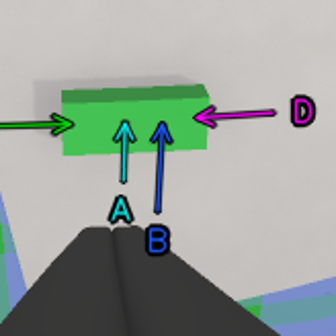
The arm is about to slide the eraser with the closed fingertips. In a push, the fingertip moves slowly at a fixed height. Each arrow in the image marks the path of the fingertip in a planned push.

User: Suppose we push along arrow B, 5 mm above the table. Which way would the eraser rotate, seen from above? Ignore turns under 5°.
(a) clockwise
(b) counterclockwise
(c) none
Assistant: b
